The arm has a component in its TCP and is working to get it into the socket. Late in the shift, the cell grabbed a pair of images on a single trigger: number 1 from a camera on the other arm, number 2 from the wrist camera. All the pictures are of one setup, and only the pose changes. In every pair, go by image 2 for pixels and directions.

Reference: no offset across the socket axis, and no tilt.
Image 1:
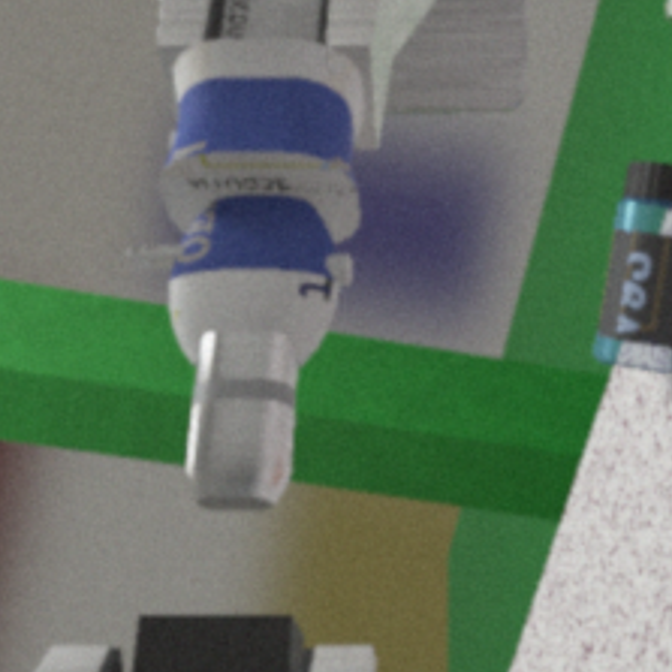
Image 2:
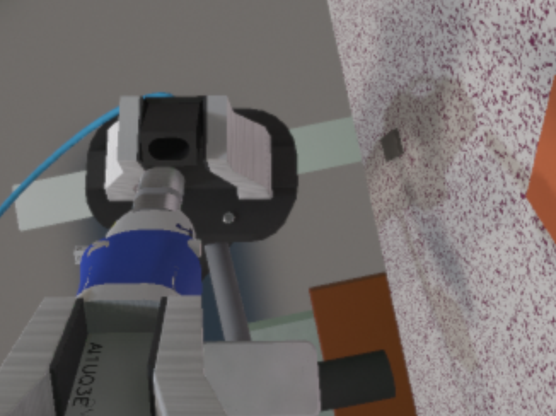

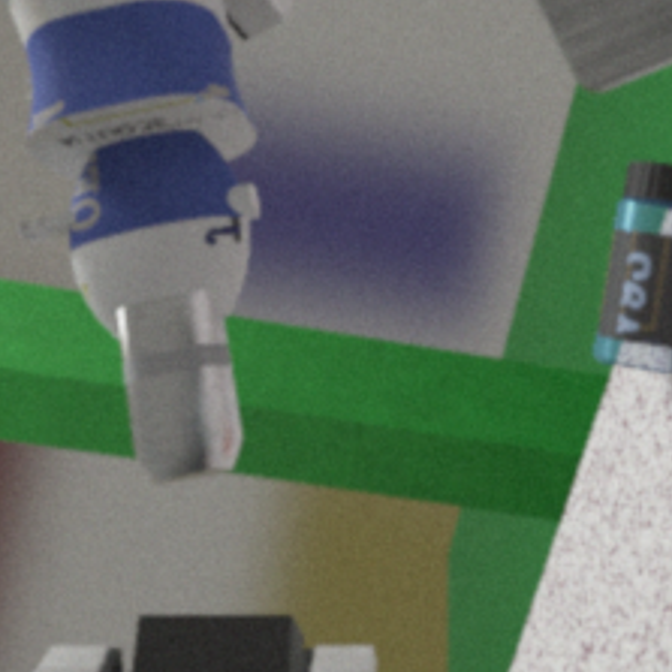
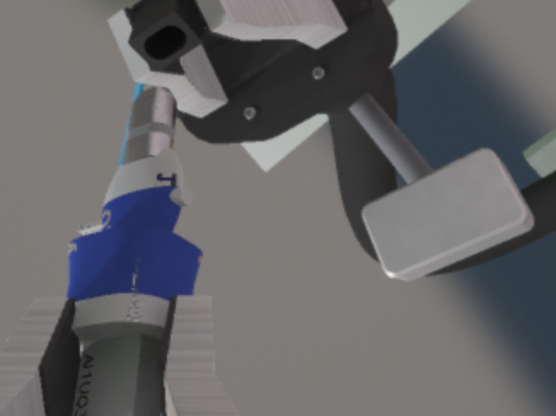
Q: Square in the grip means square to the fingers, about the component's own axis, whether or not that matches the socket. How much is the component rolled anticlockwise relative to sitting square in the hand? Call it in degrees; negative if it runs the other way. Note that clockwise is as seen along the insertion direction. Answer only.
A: 30
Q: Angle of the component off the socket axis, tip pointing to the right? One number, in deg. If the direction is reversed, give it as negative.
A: -4
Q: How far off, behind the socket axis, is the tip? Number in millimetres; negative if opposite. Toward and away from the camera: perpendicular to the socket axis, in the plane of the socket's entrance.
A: 6
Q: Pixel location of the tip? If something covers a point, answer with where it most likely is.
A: (155, 95)
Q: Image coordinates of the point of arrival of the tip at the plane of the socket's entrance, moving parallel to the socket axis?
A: (162, 61)

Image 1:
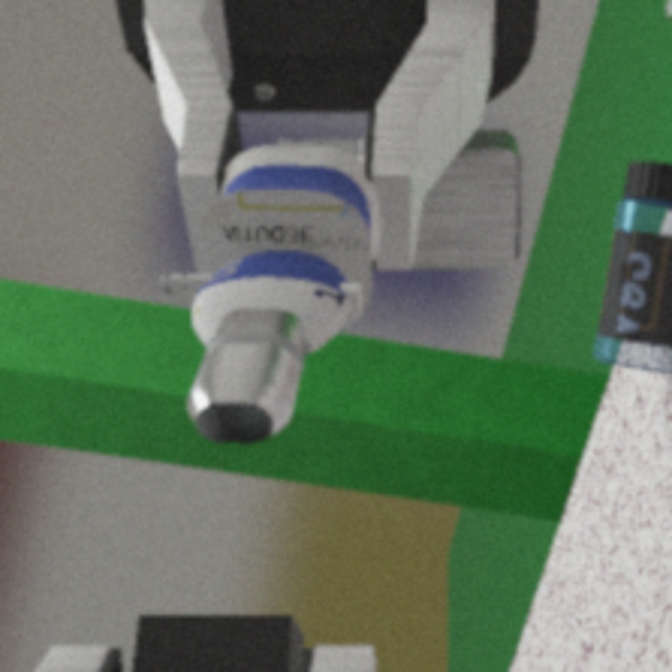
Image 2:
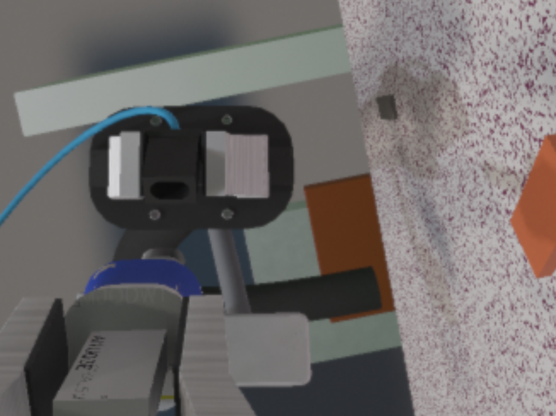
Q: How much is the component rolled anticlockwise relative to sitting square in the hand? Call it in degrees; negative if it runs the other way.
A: 0
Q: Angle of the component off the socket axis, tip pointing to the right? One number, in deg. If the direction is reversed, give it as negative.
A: 4
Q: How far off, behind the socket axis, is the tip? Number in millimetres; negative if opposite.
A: 6
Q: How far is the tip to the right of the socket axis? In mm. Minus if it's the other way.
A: 1
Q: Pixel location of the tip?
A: (164, 258)
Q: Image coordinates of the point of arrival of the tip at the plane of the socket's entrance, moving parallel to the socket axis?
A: (171, 202)

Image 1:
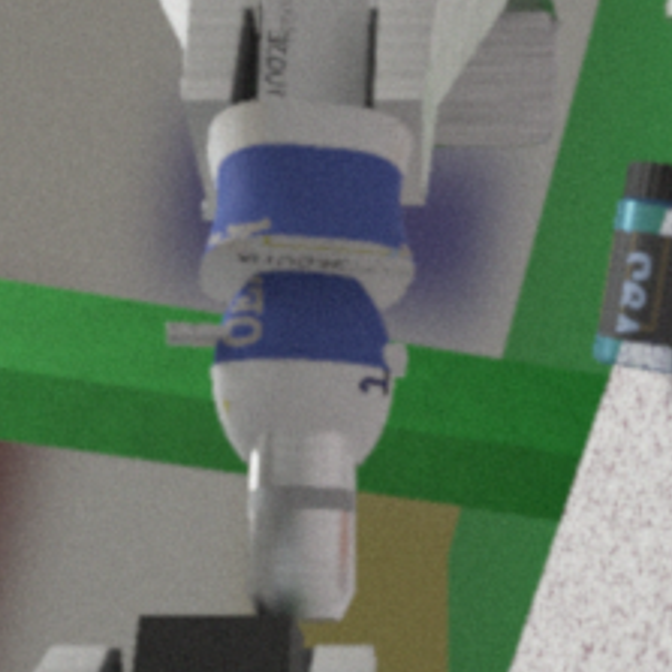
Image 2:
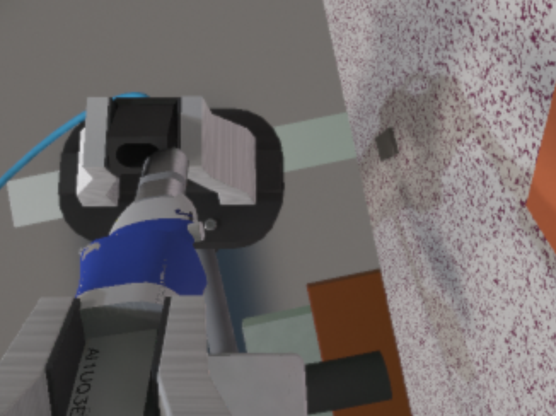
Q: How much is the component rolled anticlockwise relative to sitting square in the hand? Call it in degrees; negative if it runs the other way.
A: 13
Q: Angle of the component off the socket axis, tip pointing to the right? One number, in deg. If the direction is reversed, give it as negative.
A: 0
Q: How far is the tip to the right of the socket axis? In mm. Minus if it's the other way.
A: 9
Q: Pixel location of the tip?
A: (168, 157)
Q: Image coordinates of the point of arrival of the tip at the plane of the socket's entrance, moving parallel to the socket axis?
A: (168, 156)

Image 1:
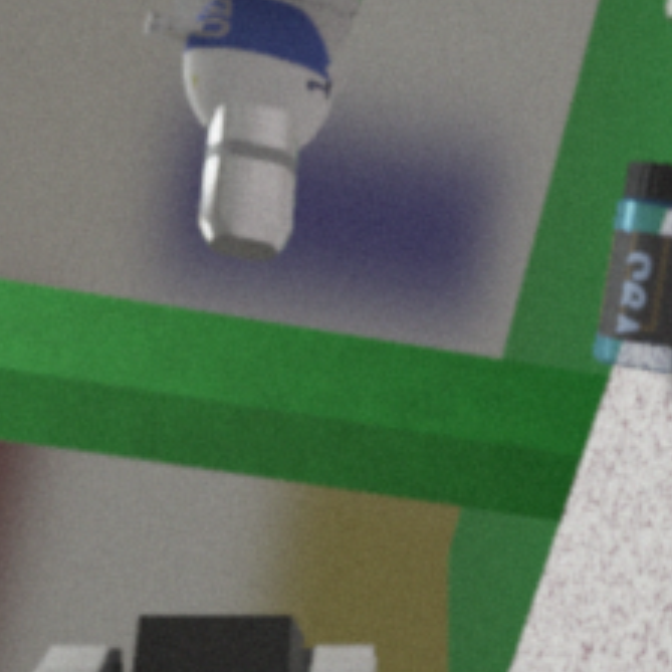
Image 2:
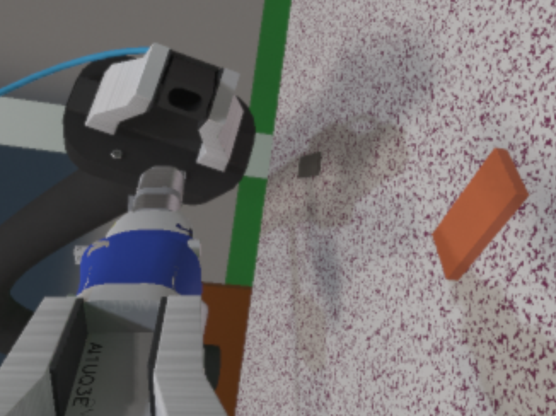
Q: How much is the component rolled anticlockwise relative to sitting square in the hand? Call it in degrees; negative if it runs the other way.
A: 0
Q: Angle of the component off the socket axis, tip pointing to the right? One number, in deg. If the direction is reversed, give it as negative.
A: 0
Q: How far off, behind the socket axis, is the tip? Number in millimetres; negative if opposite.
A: 0
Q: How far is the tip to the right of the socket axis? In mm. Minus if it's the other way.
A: -2
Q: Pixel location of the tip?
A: (163, 174)
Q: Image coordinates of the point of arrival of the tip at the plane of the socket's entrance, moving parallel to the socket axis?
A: (179, 97)

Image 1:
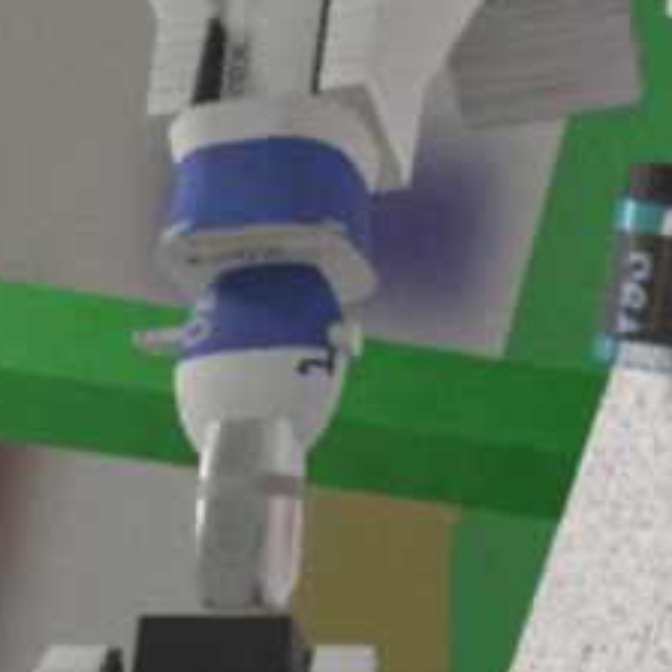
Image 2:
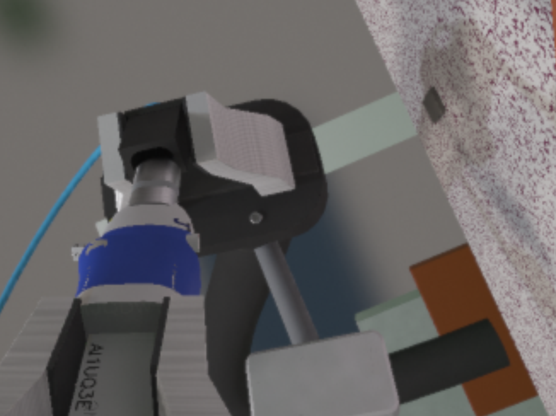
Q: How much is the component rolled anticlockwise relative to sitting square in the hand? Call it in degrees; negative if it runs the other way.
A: 0
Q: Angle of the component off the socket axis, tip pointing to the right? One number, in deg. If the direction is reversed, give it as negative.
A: -2
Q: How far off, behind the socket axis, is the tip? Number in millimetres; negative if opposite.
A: 0
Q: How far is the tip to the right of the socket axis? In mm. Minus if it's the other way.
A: 3
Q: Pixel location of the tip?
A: (159, 166)
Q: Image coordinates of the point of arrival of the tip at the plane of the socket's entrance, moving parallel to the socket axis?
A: (160, 163)
